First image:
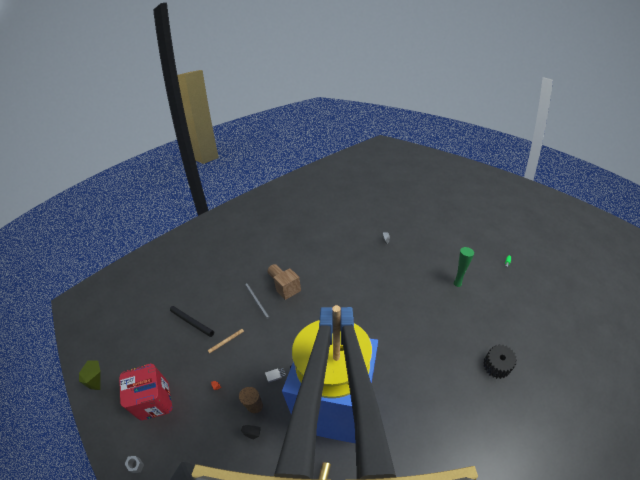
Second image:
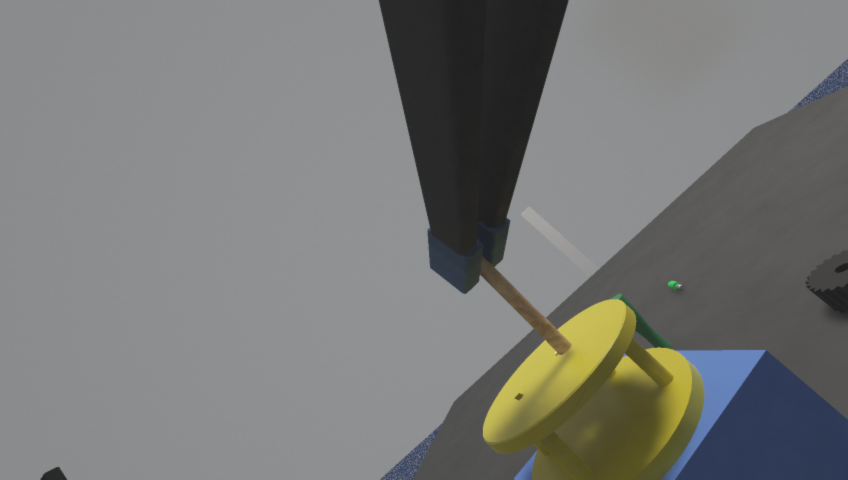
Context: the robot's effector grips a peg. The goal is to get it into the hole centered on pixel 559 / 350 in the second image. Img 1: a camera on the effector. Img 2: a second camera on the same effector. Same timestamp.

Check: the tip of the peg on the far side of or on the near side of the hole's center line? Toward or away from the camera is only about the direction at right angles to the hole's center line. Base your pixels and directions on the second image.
Near side
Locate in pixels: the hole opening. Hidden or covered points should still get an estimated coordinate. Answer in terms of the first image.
(341, 348)
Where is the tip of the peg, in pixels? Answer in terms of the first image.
(336, 358)
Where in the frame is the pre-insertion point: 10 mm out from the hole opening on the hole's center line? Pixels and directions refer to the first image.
(341, 341)
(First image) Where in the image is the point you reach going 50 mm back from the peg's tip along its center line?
(336, 318)
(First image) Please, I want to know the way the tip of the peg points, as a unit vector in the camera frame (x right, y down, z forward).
[0.04, 0.80, 0.59]
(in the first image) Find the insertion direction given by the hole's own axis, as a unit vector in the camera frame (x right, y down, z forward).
[0.06, 0.80, 0.59]
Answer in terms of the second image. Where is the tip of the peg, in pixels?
(565, 349)
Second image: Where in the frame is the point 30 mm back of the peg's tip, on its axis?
(497, 281)
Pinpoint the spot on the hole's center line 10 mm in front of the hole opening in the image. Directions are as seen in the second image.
(538, 329)
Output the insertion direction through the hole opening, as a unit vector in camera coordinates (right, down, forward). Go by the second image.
[0.70, 0.69, -0.18]
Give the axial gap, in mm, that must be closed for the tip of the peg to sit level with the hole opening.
2 mm
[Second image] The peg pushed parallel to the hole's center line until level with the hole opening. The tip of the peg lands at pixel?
(569, 353)
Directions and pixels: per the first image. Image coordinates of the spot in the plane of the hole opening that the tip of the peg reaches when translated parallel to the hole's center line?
(336, 359)
